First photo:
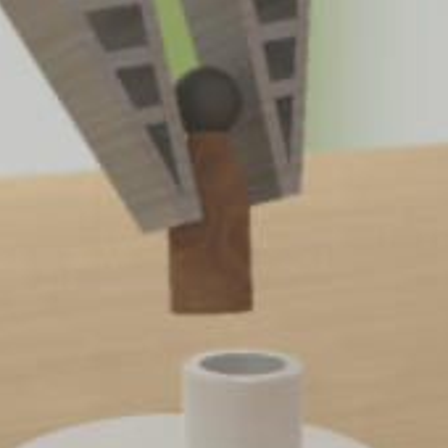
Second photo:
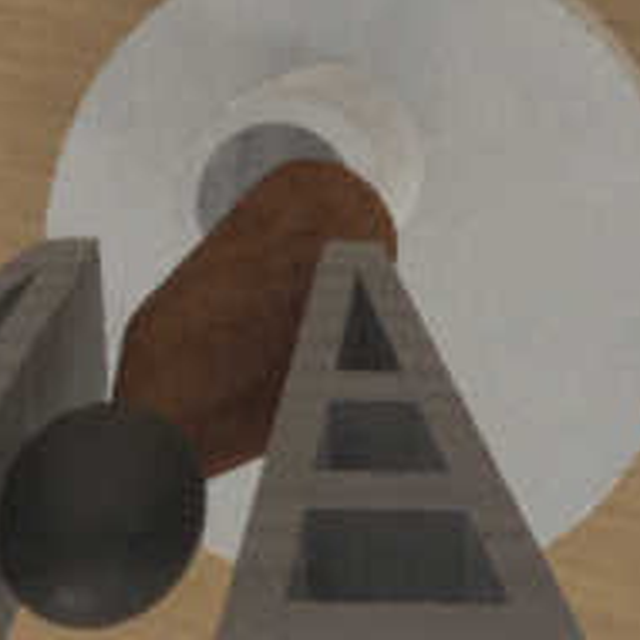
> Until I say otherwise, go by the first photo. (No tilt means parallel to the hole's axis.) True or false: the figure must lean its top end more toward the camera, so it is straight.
True
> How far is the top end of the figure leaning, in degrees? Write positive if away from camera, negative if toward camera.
+16°
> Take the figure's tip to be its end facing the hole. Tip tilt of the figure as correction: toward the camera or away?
As correction, the tip should be tilted 16° away from the camera.
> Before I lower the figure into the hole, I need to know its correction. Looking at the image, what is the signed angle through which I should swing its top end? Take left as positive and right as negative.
-2°
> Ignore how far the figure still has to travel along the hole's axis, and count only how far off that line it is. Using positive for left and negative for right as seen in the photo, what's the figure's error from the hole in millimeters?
+6 mm
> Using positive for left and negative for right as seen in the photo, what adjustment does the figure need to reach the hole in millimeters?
-6 mm
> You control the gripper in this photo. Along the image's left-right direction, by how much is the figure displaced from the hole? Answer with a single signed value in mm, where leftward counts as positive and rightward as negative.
+6 mm
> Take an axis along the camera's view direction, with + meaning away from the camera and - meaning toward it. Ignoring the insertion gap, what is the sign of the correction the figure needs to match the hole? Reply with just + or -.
+
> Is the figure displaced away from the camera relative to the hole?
No
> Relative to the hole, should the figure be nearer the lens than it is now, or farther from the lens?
Farther
